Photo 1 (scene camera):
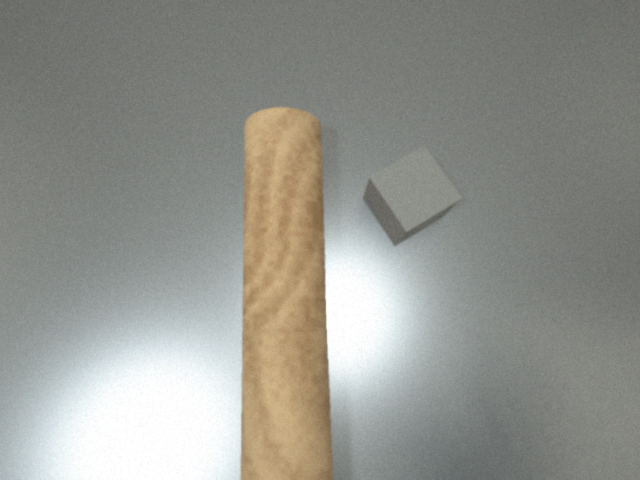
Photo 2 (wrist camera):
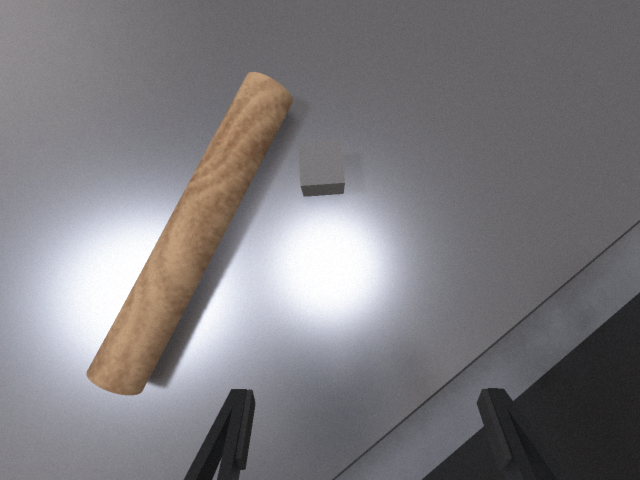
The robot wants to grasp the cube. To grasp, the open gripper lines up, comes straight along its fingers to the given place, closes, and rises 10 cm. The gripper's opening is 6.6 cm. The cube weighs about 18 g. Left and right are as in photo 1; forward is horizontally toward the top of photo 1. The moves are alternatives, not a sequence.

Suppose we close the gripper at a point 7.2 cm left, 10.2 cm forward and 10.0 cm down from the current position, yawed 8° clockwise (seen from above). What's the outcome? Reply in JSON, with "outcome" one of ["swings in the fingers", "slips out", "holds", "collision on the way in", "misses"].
{"outcome": "misses"}

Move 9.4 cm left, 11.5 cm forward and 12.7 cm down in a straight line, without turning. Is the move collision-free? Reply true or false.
false

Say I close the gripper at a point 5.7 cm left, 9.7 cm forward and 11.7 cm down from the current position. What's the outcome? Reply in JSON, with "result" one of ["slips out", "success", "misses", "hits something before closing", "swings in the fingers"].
{"result": "success"}

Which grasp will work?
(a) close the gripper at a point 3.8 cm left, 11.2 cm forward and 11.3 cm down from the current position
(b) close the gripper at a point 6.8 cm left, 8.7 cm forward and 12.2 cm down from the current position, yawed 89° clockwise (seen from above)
(b)

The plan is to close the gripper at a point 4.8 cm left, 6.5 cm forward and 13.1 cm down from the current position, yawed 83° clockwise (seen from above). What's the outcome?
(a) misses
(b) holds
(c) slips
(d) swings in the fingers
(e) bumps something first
e

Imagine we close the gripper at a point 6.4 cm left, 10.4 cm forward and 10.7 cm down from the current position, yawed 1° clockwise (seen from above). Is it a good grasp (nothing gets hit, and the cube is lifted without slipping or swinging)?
No.

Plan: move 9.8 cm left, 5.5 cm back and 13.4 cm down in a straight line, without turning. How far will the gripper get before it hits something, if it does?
About 13.5 cm

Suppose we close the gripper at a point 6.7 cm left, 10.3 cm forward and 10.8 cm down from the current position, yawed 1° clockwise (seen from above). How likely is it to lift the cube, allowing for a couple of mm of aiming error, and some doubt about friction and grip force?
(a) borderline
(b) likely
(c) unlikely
a
